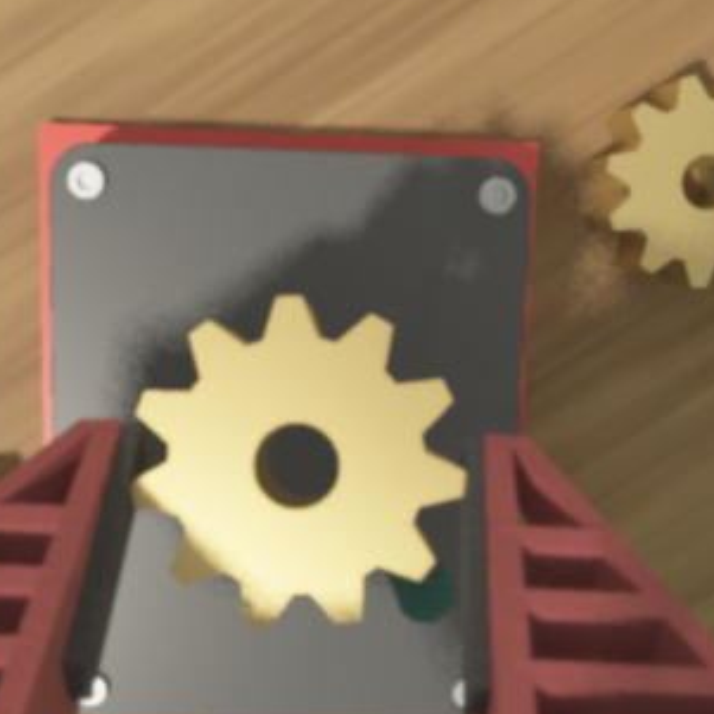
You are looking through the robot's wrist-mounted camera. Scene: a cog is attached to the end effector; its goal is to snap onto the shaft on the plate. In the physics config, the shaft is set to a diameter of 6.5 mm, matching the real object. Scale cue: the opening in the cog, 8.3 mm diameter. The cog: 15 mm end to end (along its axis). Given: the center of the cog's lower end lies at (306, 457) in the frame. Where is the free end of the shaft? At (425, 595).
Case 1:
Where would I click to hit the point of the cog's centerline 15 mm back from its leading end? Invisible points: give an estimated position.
(296, 466)

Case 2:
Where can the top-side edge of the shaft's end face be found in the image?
(426, 566)

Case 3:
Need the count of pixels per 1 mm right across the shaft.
8.9

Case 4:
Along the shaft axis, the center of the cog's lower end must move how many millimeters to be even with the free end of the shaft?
5.3 mm

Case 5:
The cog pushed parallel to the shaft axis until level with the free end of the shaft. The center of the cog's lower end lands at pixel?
(304, 449)

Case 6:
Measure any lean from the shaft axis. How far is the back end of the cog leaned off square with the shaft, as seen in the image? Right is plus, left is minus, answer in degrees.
-6°

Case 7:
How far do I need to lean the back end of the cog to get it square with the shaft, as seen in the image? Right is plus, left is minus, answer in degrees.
6°

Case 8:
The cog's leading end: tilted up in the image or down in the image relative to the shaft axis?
down

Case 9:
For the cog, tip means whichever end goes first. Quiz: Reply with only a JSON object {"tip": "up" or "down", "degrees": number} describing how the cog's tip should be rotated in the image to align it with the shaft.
{"tip": "up", "degrees": 7}

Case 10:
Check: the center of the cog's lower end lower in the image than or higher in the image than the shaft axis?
higher

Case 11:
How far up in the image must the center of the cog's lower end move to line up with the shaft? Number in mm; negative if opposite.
-16.6

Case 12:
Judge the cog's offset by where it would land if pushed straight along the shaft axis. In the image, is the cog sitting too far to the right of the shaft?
No

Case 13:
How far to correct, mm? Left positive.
-13.4 mm
